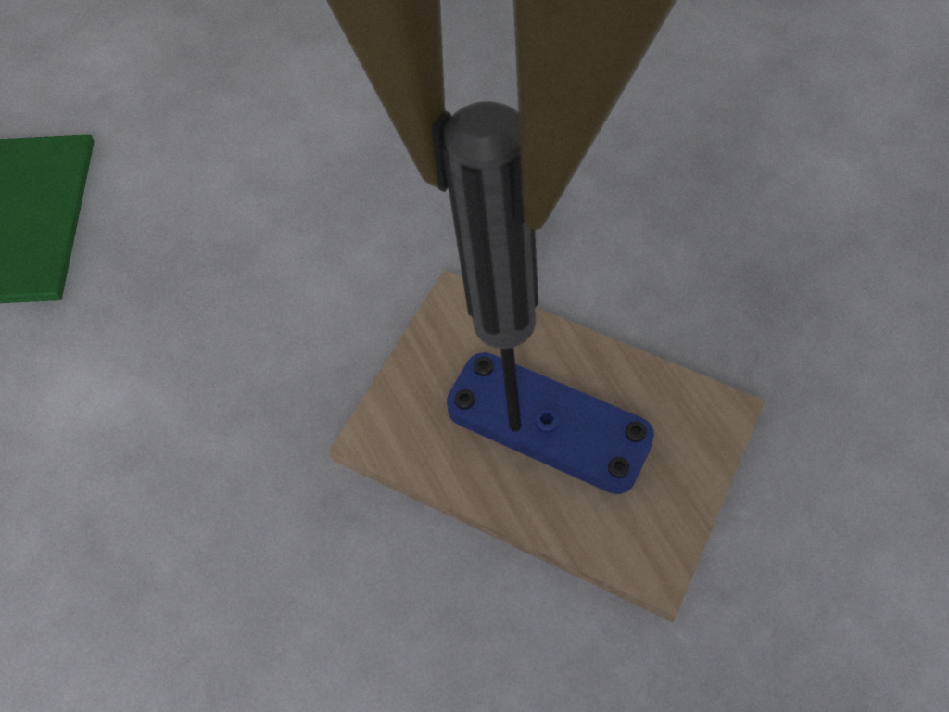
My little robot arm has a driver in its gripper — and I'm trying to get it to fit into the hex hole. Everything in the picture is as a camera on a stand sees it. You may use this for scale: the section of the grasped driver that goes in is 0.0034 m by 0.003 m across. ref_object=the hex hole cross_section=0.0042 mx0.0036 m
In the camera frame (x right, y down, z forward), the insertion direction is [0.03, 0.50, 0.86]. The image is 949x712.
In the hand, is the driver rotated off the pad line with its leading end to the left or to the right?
right
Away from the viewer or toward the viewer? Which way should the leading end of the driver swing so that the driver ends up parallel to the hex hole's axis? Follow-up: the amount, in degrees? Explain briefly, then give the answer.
If it were straight, the driver would be seen about 26° from end-on
It's seen about 28° from end-on
Its back end leans 28 - 26 = 2° away from the viewer, so its leading end points toward the viewer
Answer: away, 2 deg
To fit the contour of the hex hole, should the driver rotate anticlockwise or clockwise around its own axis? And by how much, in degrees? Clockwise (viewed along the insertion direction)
anticlockwise, 3 deg
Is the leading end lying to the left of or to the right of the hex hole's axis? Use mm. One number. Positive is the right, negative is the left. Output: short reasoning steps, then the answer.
Leading end at (515, 427), hex hole at (547, 418)
Gap along the axis ≈ 4.3 mm
Pushed straight in, it lands at (515, 433)
Its miss has a component of 31.1 px to the left
Scale that way ≈ 3.43 px/mm
Offset = 31.1 / 3.43 = 9.1 mm
Answer: -9.1
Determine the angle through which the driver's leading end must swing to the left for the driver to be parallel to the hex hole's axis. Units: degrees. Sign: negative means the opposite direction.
3
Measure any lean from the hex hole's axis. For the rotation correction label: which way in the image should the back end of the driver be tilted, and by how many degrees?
Right, 3°
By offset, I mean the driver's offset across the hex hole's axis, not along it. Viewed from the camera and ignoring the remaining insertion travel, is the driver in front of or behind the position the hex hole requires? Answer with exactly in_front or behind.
in_front
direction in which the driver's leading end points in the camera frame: [0.08, 0.52, 0.85]
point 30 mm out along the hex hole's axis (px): (550, 368)
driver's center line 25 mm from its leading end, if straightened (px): (515, 386)
